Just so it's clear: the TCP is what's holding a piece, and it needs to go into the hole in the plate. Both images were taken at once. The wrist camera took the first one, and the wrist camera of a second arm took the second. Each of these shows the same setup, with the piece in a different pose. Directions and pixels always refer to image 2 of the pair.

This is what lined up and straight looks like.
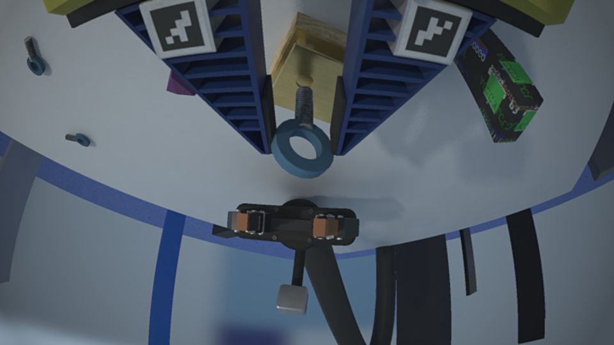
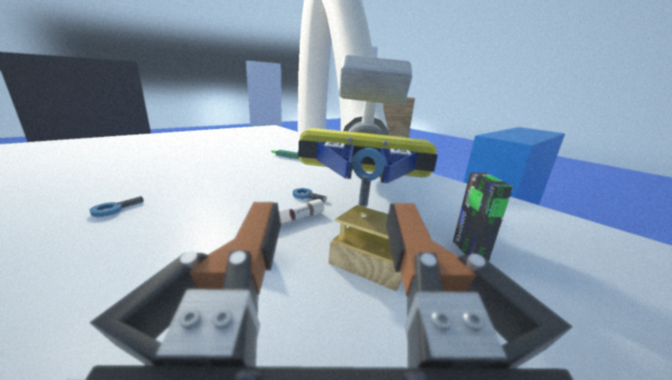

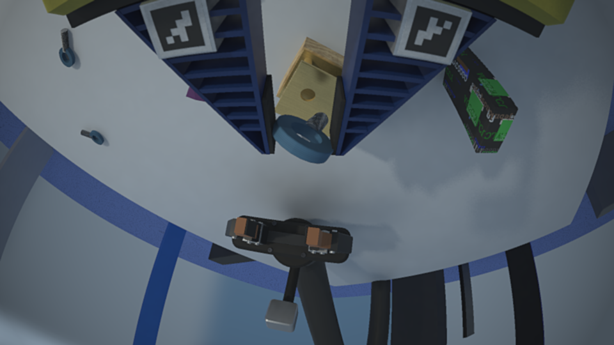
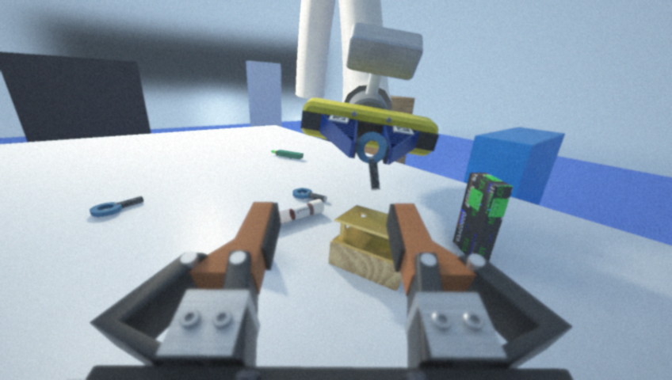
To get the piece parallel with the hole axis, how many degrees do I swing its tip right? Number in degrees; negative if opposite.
-14

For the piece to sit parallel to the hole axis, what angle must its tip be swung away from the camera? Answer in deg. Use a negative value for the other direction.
23

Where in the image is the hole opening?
(361, 214)

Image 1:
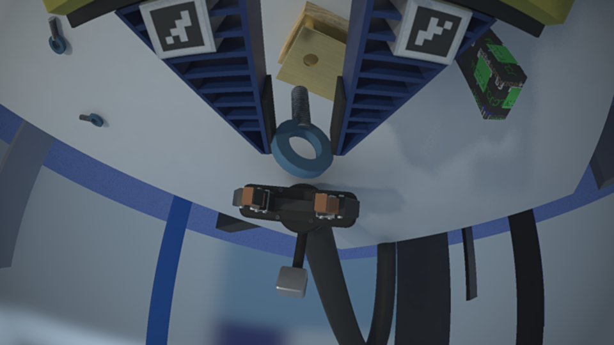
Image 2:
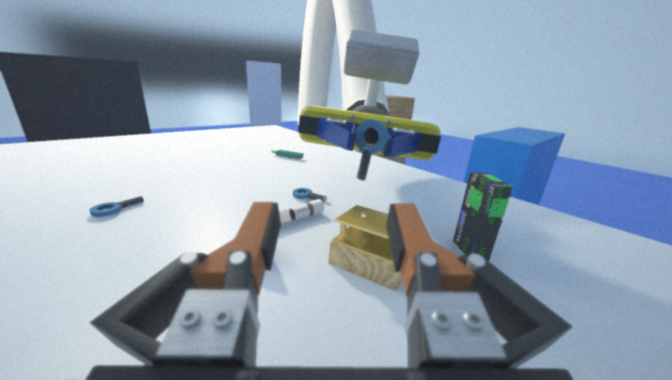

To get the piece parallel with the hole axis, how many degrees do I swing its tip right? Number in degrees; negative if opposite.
7

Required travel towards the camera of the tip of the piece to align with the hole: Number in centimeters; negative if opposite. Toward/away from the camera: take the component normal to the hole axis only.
0.03

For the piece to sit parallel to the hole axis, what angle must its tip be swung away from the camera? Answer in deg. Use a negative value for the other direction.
0

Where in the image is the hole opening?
(361, 214)

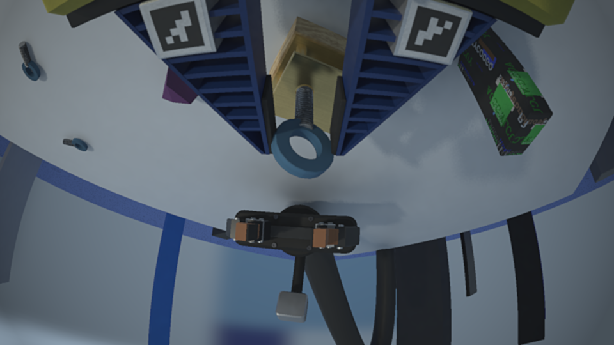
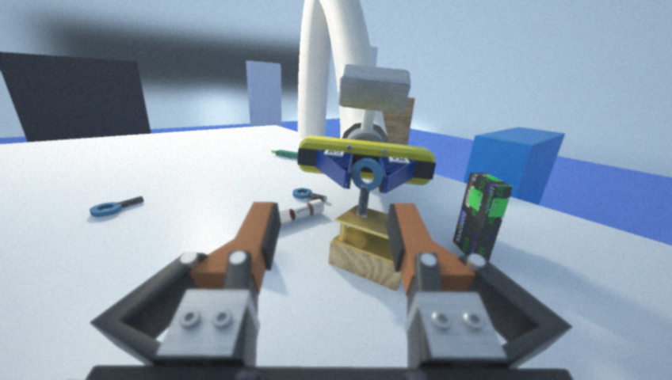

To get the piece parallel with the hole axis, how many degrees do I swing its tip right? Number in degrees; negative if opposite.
0

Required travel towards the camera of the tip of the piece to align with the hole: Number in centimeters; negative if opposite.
-0.01

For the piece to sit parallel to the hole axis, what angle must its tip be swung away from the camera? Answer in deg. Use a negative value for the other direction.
0

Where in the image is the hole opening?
(361, 214)

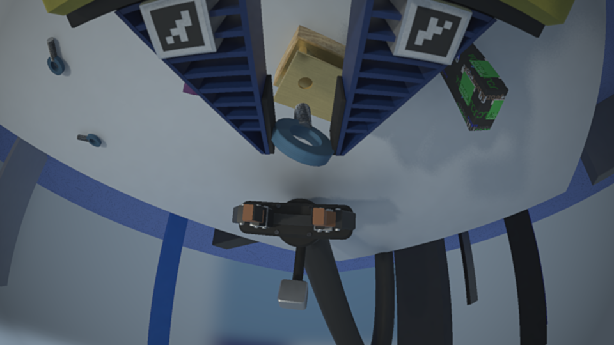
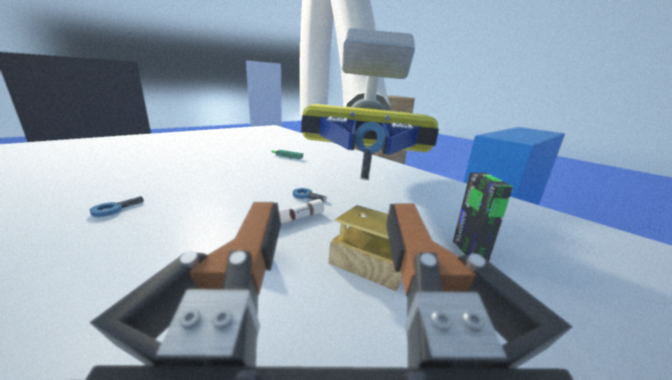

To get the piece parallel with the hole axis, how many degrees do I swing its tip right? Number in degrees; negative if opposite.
0

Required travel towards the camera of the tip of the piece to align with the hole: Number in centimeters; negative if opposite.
0.27

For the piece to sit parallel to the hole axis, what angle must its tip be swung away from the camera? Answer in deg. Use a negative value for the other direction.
20

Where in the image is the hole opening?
(361, 214)

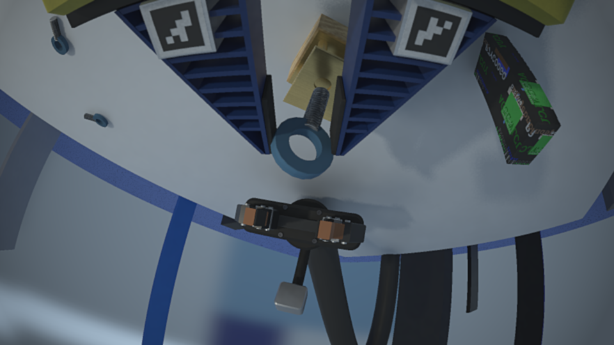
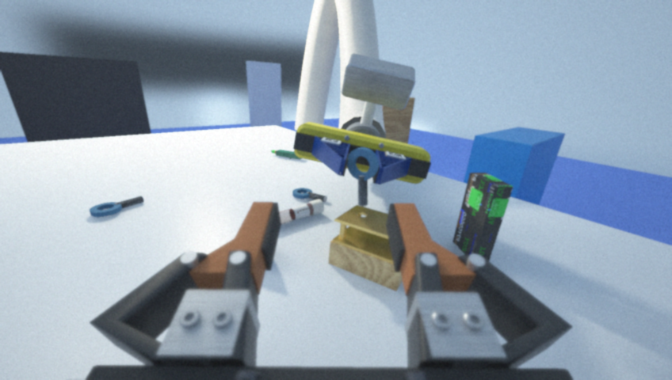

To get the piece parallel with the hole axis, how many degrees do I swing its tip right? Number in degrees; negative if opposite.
-7

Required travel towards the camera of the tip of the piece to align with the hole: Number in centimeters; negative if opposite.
0.13

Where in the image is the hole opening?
(361, 214)
